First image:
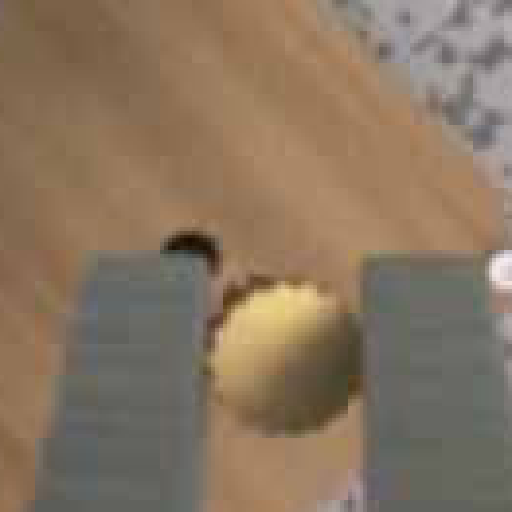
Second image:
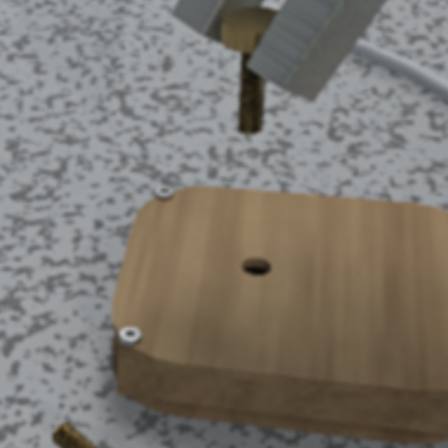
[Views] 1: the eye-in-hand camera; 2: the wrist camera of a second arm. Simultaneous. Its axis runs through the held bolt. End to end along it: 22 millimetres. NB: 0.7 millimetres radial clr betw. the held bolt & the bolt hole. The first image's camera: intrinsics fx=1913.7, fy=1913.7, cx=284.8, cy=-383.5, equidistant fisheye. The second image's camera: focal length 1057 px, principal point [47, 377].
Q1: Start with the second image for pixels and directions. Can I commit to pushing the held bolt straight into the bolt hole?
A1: No. Swing the held bolt's tail end 2.5 degrees to the right and 2.4 degrees toward the viewer, pivoting on its leading end. Shift the held bolt 4.2 mm to the right. Then push it straight in.
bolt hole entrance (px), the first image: [190, 260]
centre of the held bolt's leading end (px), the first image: [248, 302]
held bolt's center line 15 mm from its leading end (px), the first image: [275, 342]
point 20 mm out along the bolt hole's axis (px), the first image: [201, 301]
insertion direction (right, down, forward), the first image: [-0.10, 0.14, 0.98]
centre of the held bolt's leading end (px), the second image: [250, 129]
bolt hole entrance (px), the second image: [256, 266]
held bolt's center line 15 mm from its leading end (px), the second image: [254, 55]
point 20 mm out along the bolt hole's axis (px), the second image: [265, 186]
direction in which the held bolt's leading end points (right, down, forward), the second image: [0.08, 0.75, 0.65]
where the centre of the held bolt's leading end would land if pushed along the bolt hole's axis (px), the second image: [236, 263]
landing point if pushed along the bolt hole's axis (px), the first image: [222, 235]

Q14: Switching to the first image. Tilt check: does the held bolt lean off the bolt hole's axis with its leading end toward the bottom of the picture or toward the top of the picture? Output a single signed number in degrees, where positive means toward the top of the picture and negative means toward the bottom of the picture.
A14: 0.0
